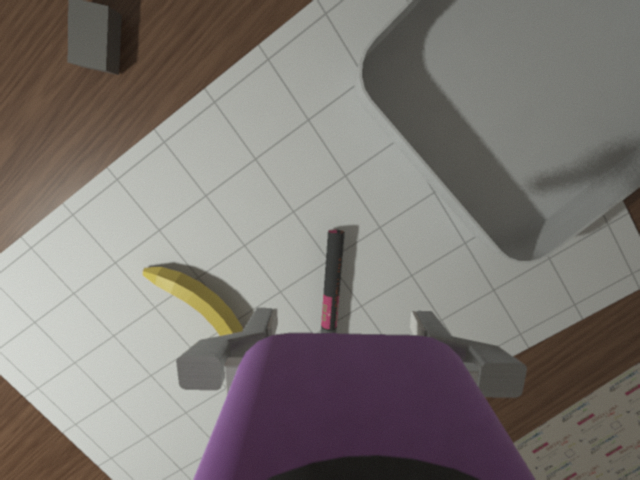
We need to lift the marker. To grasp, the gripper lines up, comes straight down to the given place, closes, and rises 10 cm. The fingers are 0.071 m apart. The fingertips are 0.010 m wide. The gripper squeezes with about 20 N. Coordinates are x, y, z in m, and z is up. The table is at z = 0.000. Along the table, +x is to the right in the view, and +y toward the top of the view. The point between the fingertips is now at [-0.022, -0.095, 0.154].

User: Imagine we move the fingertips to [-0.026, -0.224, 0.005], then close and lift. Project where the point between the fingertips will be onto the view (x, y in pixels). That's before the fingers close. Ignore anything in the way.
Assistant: [331, 359]

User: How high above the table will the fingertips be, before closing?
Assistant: 0.005 m

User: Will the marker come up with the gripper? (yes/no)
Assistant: yes
